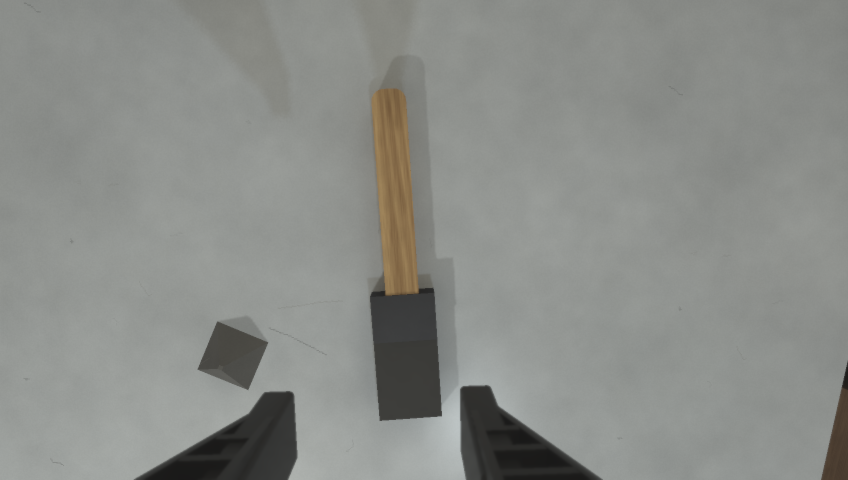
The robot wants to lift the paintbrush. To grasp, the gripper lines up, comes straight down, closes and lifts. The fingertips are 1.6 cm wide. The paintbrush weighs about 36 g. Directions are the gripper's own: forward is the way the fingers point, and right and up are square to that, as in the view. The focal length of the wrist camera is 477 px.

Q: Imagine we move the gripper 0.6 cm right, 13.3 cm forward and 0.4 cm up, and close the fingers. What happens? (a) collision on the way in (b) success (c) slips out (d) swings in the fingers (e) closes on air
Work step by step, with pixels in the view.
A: Open fingertips: [368, 293] and [447, 291]
Their height above the table: 1.6 cm
Way in: clear.
Between the pads: nothing. They close 0.3 cm short of it.
Answer: e

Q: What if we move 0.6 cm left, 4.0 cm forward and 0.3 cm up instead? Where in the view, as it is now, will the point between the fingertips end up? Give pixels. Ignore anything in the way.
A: [369, 357]

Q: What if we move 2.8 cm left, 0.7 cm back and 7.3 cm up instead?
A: [241, 132]

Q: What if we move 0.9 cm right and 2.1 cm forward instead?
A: [413, 387]

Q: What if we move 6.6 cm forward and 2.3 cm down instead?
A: [391, 395]

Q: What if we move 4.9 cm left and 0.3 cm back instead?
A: [179, 434]

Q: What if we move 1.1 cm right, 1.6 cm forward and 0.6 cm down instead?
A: [421, 413]

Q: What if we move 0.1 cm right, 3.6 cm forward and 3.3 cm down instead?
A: [393, 464]
